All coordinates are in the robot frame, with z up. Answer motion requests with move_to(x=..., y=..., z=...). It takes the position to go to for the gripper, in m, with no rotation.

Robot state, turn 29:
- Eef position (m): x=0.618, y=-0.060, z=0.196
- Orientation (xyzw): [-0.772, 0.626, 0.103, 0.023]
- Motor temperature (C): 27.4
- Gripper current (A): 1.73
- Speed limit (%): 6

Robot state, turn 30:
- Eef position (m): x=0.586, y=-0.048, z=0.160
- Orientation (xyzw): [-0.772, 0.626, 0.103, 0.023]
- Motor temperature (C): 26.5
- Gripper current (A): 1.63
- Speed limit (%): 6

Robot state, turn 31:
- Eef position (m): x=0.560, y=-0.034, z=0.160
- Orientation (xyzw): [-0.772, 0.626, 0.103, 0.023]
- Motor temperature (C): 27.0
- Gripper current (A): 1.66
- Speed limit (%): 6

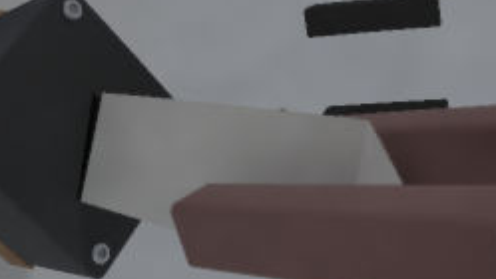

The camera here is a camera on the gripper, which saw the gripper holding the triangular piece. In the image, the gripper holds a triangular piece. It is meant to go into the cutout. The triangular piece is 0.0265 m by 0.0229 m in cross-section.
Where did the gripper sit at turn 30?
x=0.586, y=-0.048, z=0.160

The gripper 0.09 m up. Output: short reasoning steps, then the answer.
Now at x=0.560, y=-0.034, z=0.160
Move by x=0.000, y=0.000, z=0.090
x: 0.560 + 0.000 = 0.560
y: -0.034 + 0.000 = -0.034
z: 0.160 + 0.090 = 0.250
Final answer: move_to(x=0.560, y=-0.034, z=0.250)

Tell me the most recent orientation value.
[-0.772, 0.626, 0.103, 0.023]
